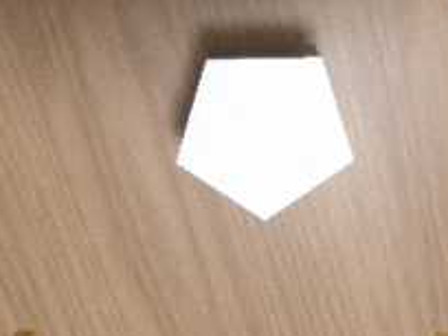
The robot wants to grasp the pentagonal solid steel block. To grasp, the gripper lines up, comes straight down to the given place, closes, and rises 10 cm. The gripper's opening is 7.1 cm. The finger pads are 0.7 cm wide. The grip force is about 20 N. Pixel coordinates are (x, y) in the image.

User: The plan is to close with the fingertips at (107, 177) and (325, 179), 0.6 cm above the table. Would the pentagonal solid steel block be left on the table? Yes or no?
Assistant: Yes
